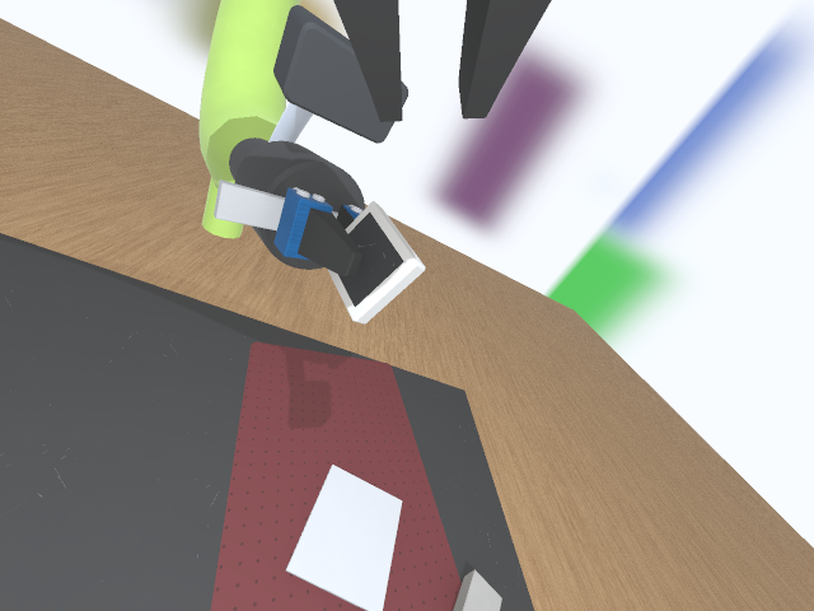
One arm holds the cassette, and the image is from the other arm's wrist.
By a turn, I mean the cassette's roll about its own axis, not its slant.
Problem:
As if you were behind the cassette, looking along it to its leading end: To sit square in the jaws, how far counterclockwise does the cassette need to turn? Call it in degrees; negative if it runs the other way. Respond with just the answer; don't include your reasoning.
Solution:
-18
